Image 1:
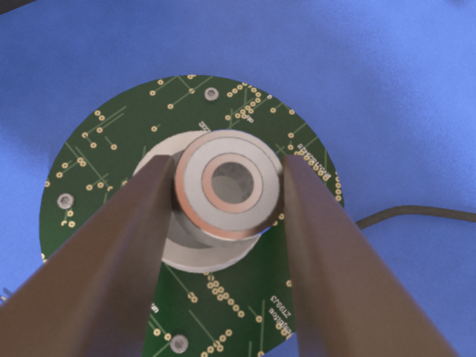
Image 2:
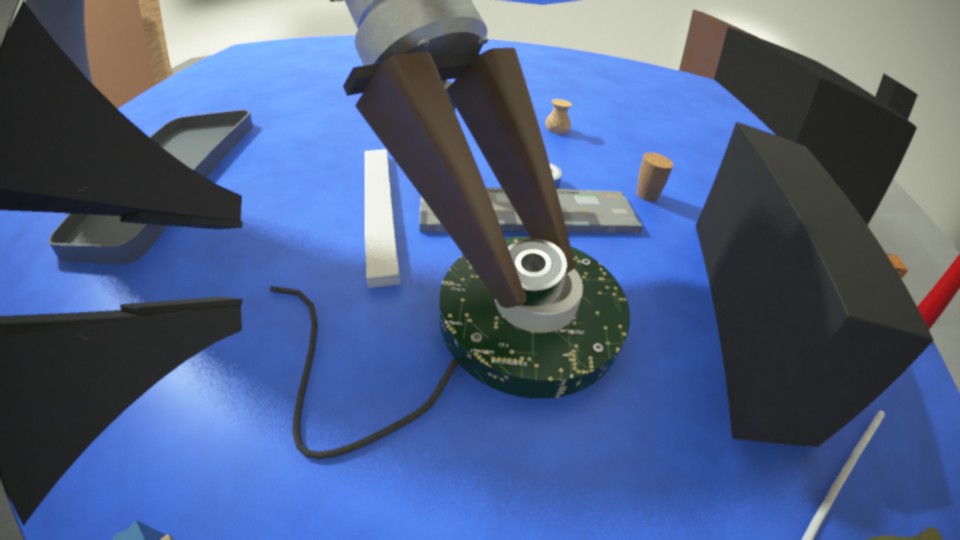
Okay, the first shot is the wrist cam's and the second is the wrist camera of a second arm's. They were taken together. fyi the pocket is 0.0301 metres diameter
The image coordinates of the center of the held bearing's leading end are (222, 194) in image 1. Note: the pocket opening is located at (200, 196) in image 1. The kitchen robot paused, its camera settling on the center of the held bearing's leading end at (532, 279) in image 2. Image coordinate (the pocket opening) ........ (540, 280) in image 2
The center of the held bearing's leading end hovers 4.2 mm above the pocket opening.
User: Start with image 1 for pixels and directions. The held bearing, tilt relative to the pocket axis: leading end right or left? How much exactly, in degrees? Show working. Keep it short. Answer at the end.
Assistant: Leading end at (222, 194)
10 mm back along its center line: (231, 184)
If it were straight, that would be at (224, 184)
The difference has a component of 7.1 px right
At about 3.93 px/mm, that's 7.1 / 3.93 = 1.8 mm
Its back end leans asin(1.8 / 10) = 10° that way, so its leading end points left
So: 10° left
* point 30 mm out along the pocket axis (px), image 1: (197, 160)
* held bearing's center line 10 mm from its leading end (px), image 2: (533, 265)
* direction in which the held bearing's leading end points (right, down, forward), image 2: [0.07, 0.65, 0.76]
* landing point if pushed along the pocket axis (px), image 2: (531, 286)
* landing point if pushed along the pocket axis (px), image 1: (222, 198)

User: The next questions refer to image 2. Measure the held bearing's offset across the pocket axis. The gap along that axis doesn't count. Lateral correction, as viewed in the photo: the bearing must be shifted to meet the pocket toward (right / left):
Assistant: Right

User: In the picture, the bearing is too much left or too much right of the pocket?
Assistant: Too much left

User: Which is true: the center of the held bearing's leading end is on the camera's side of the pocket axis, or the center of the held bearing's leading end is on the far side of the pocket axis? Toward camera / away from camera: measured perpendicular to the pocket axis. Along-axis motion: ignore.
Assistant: camera's side

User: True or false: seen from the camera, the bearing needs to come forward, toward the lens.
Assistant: False
